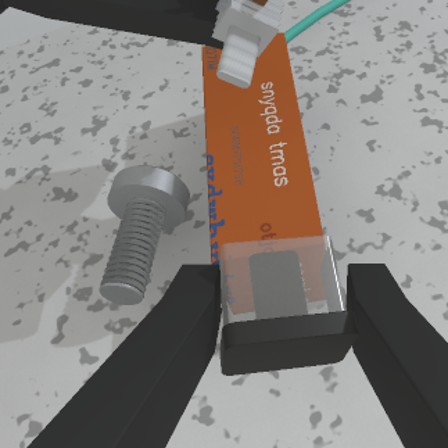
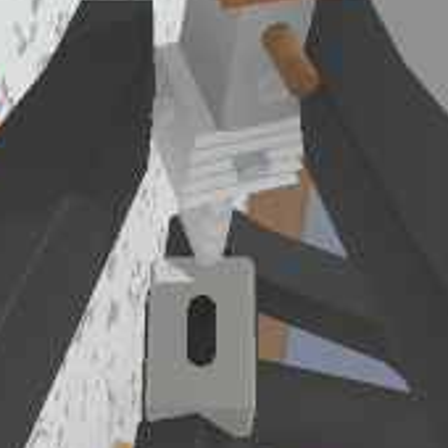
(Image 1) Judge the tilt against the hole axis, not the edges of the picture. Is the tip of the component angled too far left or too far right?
Too far left
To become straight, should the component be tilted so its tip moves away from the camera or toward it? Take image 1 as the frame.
It should be tilted so its tip moves toward the camera.
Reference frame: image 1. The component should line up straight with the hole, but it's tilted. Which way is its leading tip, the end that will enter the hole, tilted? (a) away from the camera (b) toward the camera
a
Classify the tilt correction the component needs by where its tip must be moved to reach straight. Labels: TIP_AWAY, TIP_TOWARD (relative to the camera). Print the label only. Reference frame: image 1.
TIP_TOWARD
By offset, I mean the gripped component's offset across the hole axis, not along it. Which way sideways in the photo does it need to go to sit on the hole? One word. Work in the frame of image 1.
right
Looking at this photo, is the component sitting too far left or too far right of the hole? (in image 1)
It's sitting too far left.
